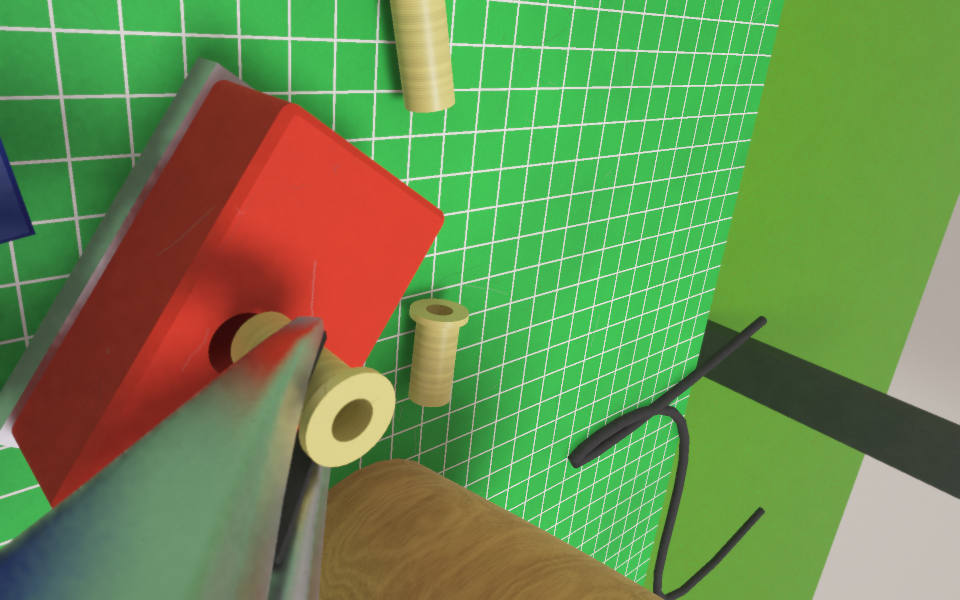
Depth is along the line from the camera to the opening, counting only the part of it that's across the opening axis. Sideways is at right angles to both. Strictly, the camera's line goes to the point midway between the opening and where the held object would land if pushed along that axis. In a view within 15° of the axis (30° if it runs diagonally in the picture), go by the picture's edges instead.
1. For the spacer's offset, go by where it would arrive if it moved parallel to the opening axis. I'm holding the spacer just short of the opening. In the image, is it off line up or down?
up
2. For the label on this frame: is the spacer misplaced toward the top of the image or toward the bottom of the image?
Top
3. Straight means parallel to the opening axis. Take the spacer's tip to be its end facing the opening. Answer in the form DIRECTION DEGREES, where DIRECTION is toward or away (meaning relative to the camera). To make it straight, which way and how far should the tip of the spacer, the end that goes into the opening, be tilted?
away 3.6
